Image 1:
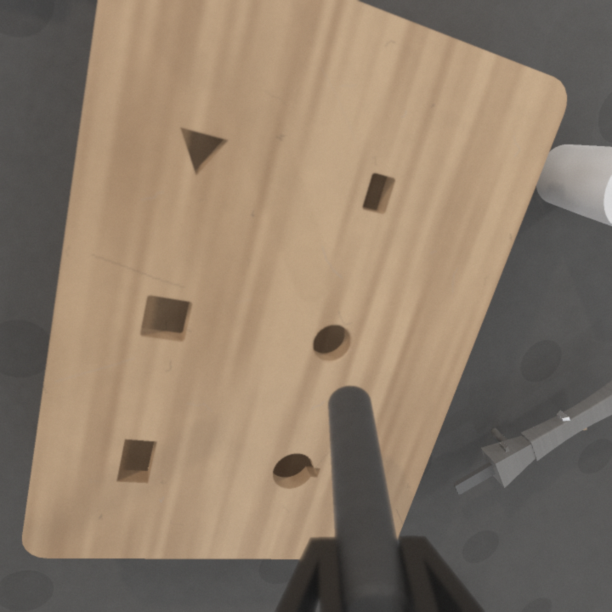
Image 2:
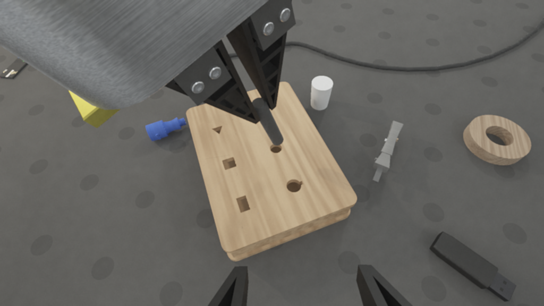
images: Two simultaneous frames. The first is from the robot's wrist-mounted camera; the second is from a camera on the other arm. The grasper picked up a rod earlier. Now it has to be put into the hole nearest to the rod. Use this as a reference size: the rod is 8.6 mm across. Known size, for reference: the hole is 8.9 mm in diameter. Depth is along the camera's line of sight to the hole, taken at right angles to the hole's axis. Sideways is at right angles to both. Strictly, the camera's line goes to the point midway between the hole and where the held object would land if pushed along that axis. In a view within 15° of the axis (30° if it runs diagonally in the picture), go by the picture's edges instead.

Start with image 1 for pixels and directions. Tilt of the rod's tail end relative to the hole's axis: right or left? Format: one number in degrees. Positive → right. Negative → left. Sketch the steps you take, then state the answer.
Leading end at (349, 402)
30 mm back along its center line: (362, 509)
If it were straight, that would be at (415, 502)
The difference has a component of 47.7 px left
At about 6.61 px/mm, that's 47.7 / 6.61 = 7.2 mm
Its tail end leans asin(7.2 / 30) = 14° that way, so its leading end points right
Answer: -14

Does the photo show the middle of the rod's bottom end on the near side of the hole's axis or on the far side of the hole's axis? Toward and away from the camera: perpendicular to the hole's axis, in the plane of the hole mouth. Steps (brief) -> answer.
Image 1: leading end at (349, 402), hole at (332, 343)
Image 2: leading end at (277, 140), hole at (276, 148)
Let g be the gap along the axis, d the offset away from image 1's camera, and s the offset to the right in image 1
s ≈ -4.1 mm
In image 1 it looks 11.4 mm out along the axis: 0.52 g + 0.85 d + 0.03 s = 11.4
In image 2 it looks 5.2 mm out along the axis: 0.57 g - 0.32 d + 0.75 s = 5.2
Solving: g = 16.5 mm, d = 3.5 mm
Answer: far side

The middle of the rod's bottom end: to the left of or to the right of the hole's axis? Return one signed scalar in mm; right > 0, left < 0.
-4.1
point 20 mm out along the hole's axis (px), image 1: (364, 387)
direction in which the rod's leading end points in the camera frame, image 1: [0.01, -0.39, 0.92]
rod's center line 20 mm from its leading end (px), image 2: (270, 127)
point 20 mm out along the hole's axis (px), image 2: (275, 131)
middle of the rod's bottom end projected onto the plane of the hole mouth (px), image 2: (278, 153)
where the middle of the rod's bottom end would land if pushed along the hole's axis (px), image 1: (324, 364)

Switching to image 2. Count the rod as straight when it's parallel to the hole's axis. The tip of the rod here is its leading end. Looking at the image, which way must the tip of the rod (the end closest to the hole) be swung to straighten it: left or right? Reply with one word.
left
